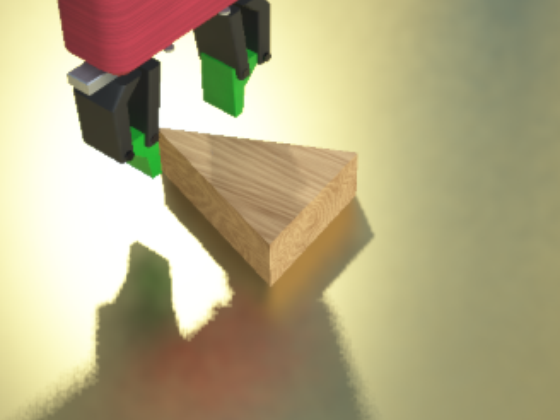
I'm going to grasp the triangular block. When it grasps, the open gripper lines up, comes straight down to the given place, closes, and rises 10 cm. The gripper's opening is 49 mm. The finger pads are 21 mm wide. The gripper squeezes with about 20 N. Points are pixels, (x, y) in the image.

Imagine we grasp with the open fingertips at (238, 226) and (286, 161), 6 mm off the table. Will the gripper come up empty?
Yes
